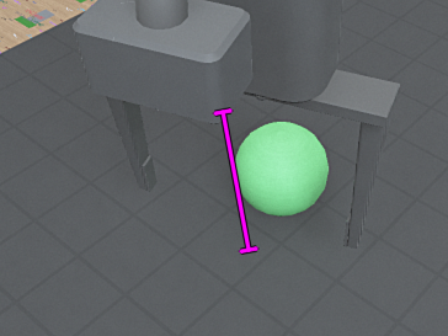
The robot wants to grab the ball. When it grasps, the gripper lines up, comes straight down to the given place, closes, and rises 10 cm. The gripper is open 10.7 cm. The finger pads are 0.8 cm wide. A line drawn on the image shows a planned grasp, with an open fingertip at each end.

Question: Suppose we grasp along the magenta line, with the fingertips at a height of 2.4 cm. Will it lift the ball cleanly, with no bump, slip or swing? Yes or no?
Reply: No
